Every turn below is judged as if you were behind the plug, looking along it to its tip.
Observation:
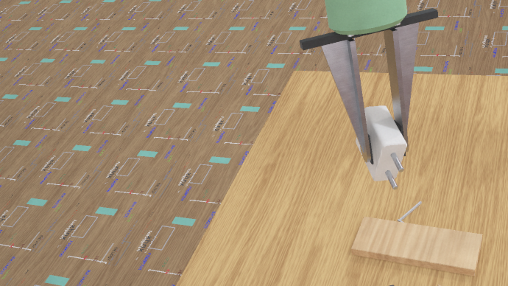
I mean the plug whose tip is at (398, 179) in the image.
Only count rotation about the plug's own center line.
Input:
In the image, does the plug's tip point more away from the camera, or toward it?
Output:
toward

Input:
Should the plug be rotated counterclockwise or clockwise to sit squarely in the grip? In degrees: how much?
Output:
clockwise, 13°
